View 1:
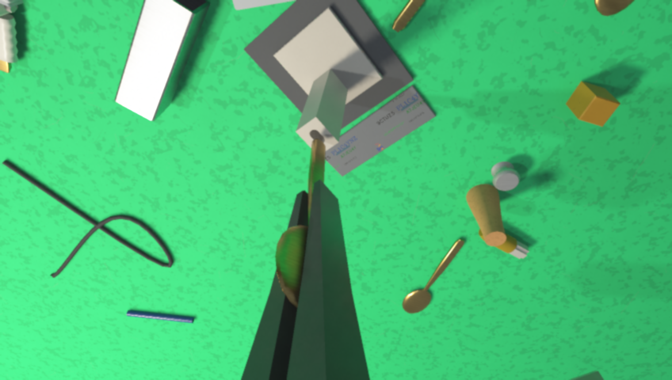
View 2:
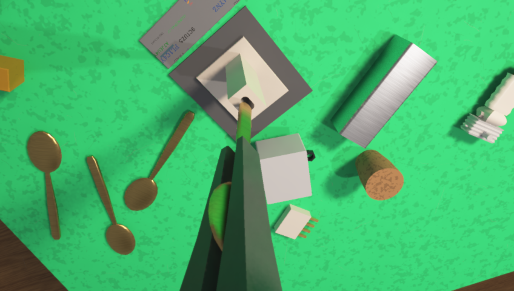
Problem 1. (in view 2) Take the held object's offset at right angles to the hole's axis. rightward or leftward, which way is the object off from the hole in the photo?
leftward
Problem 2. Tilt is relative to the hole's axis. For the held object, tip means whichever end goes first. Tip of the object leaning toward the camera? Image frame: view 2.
Yes
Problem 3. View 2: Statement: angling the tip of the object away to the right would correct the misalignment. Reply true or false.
false
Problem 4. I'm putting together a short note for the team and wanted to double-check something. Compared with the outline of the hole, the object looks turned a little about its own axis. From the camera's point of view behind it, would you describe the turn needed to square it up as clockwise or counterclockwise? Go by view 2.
Clockwise
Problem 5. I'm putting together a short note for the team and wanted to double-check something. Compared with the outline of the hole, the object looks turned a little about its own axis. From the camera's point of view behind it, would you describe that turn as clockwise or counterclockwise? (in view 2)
Counterclockwise
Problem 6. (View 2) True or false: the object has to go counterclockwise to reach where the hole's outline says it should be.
False.
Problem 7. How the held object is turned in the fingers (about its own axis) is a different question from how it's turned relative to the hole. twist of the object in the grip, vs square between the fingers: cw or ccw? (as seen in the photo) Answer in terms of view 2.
ccw
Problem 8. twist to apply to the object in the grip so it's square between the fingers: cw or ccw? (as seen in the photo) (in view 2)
cw
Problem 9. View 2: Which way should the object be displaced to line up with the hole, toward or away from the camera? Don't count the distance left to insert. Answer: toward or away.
away
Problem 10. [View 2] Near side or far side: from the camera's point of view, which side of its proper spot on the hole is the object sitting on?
Near side
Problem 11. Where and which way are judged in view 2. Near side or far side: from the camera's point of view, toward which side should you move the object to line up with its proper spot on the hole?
Far side
